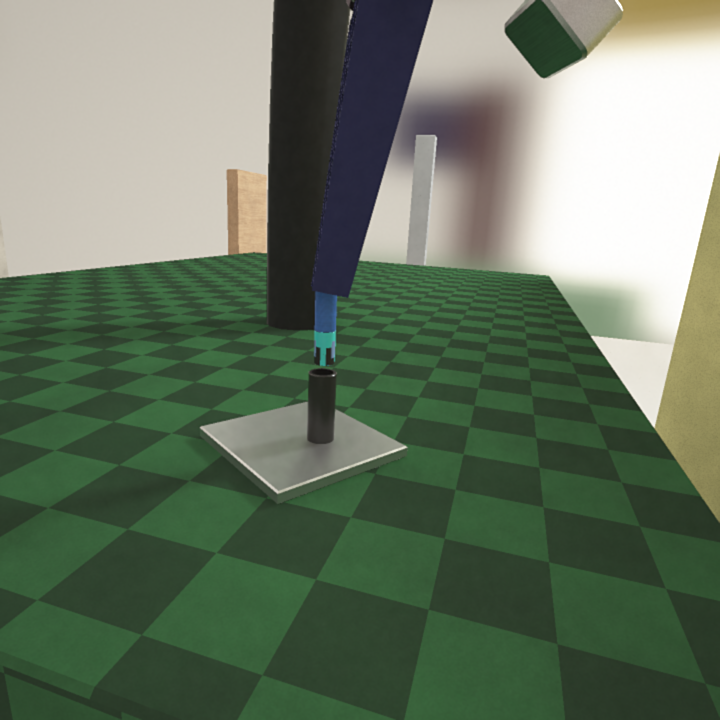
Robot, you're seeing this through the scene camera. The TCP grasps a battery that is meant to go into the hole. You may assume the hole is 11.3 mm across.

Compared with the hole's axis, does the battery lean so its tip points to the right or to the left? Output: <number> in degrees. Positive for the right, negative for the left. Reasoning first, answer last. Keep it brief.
Tip at (324, 363)
30 mm back along its center line: (325, 305)
If it were straight, that would be at (326, 304)
The difference has a component of 0.5 px to the left
At about 2.05 px/mm, that's 0.5 / 2.05 = 0.2 mm
Its back end leans asin(0.2 / 30) = 0° that way
=> 0
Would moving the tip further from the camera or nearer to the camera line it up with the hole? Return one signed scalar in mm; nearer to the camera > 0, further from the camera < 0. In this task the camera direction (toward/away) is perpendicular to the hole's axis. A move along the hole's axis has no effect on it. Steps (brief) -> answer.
Tip at (324, 363), hole at (322, 372)
Gap along the axis ≈ 4.8 mm
Pushed straight in, it lands at (324, 372)
Its miss has a component of 0.2 px nearer to the camera
Scale that way ≈ 0.6 px/mm
Offset = 0.2 / 0.6 = 0.3 mm
=> -0.3
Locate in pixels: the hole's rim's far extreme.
(322, 368)
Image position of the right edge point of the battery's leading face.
(334, 363)
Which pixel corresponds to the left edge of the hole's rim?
(311, 371)
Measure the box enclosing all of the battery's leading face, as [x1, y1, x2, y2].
[314, 360, 334, 366]
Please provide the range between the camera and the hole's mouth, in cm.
25.3 cm
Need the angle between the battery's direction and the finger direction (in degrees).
10
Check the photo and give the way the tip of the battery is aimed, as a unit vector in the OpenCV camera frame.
[-0.05, 0.95, 0.30]
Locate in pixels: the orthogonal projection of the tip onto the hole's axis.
(323, 363)
